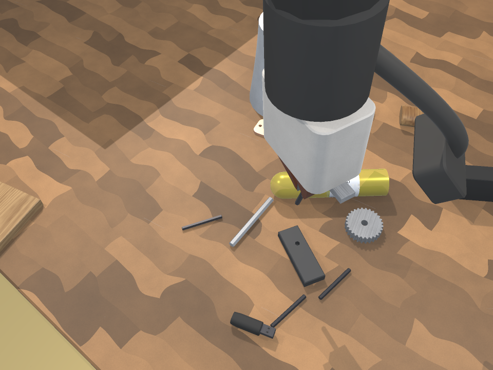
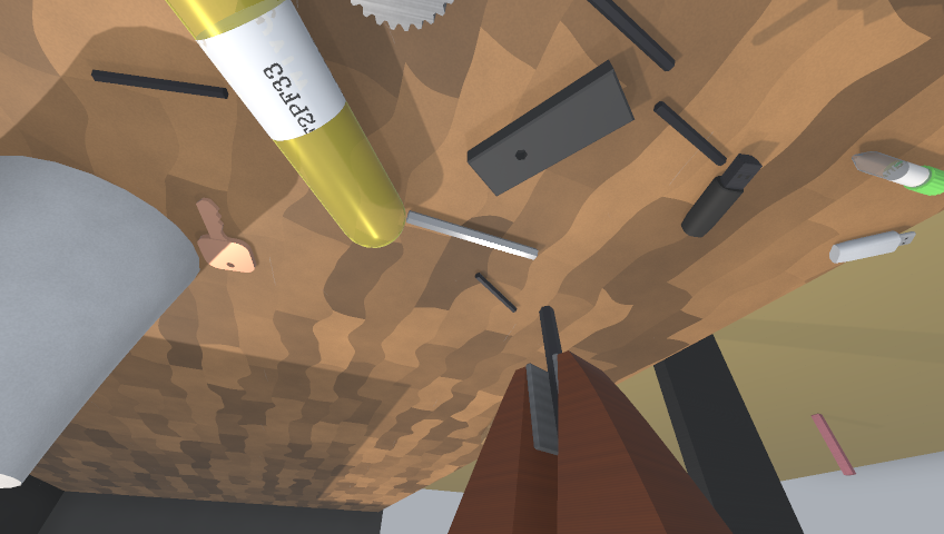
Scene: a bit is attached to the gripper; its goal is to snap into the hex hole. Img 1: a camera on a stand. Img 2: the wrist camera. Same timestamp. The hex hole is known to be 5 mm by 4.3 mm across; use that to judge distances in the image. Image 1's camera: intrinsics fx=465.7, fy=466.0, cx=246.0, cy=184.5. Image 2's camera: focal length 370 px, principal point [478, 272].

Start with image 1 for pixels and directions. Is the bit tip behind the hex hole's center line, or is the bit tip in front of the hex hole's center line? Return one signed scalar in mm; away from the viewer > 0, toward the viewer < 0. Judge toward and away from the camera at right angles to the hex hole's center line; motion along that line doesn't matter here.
-2
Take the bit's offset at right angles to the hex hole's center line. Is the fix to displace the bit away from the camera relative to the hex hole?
Yes
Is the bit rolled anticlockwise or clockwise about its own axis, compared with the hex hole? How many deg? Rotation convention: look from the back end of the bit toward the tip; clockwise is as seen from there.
Hard to tell from this view: probably between 11° clockwise and 17° anticlockwise. A closer look or another angle would help.
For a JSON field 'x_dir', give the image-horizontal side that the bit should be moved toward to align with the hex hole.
right
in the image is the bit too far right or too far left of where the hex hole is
too far left
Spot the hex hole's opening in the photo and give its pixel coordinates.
[297, 243]
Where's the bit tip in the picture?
[296, 203]
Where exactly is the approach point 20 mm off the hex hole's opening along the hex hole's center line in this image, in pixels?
[298, 232]
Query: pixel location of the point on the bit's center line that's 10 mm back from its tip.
[300, 197]
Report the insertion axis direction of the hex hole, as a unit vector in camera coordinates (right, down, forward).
[0.02, 0.61, 0.79]
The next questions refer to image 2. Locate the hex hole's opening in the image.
[521, 155]
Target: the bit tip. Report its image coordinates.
[546, 310]
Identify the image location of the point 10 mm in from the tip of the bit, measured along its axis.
[550, 336]
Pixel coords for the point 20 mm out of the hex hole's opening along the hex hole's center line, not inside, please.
[525, 187]
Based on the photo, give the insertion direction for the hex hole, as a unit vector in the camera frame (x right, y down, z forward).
[0.01, -0.77, 0.64]
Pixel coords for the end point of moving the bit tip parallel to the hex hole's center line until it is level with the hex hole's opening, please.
[527, 165]
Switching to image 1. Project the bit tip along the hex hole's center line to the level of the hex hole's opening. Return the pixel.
[292, 244]
